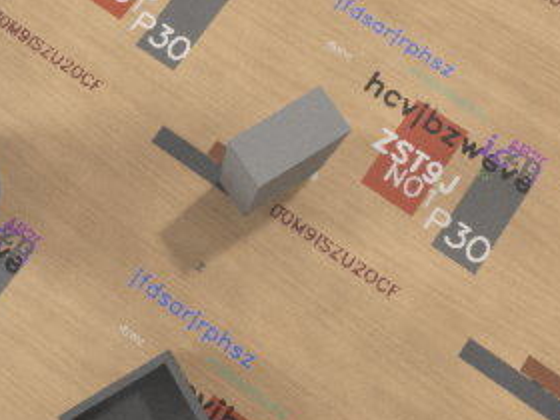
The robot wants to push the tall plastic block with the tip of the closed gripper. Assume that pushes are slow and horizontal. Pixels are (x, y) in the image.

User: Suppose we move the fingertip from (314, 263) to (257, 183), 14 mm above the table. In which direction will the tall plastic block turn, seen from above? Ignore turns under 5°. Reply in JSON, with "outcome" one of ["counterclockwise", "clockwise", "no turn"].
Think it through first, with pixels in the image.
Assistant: In the image, it goes mostly up.
The center of mass is at (278, 157). Projected to the push's height, it's at (272, 168).
The push's line passes left of the center of mass.
Pushing up, left of the center of mass, turns it clockwise.
Answer: {"outcome": "clockwise"}
